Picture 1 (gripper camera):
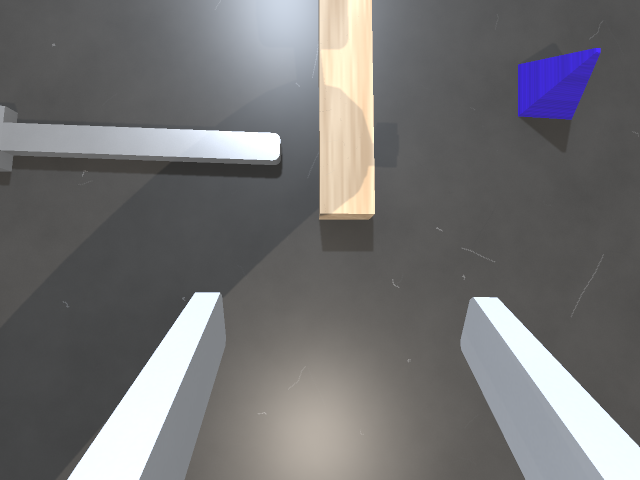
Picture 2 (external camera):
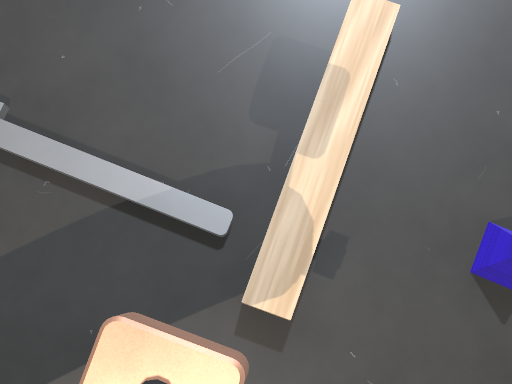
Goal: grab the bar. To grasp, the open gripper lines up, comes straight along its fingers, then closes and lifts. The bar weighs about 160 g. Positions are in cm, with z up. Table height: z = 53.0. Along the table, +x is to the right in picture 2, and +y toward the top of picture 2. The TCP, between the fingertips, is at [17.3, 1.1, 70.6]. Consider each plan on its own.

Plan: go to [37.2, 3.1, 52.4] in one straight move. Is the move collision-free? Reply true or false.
false

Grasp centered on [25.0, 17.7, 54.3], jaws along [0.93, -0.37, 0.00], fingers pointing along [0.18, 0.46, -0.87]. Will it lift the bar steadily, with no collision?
Yes.

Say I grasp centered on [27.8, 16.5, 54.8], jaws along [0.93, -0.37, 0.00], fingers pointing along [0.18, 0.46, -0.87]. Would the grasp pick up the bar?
No.

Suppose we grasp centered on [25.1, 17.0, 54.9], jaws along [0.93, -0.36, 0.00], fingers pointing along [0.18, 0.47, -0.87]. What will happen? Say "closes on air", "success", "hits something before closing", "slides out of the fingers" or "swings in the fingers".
success

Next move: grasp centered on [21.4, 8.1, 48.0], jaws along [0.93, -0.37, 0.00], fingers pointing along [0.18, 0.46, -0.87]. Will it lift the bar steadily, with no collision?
No.

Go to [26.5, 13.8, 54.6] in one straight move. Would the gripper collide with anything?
Yes

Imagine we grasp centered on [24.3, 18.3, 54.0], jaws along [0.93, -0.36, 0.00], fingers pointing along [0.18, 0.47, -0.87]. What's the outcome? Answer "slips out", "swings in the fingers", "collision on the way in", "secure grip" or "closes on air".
secure grip

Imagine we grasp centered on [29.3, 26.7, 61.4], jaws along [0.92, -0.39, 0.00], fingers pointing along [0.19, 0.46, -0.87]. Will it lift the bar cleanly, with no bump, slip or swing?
No

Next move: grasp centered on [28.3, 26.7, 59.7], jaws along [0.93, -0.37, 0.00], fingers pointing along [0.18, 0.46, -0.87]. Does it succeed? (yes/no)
no

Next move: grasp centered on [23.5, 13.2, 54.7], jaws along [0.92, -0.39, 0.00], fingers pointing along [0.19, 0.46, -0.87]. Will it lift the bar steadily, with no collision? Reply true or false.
true

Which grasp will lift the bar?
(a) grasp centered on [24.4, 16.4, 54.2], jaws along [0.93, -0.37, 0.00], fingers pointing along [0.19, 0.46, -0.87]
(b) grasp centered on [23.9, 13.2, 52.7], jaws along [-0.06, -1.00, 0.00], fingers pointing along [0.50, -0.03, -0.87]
(a)
